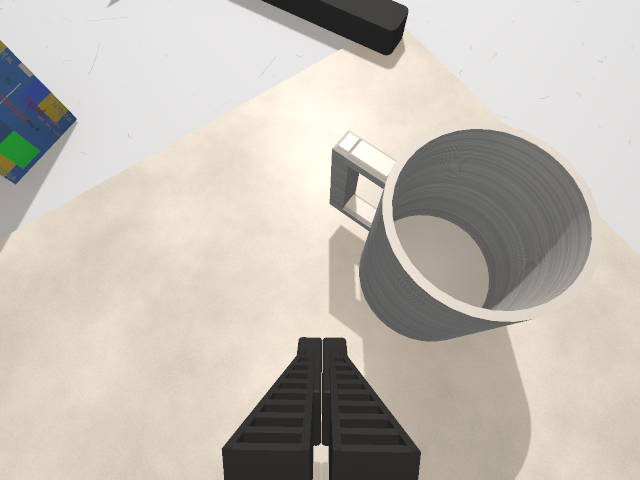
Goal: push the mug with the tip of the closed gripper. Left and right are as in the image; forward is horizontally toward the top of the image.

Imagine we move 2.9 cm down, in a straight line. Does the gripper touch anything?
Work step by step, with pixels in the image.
Path of the gripper's tip: [322, 360] to [322, 362]
Height above the table: 6.0 cm to 3.1 cm
Nothing is in the way.
Answer: No.

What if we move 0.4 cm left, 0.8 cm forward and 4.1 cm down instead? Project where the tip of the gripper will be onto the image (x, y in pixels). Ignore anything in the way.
[314, 344]

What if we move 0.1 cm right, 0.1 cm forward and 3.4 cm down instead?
[324, 360]

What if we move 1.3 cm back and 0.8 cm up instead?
[322, 397]

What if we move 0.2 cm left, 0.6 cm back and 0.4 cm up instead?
[315, 378]

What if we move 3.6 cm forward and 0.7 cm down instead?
[321, 276]
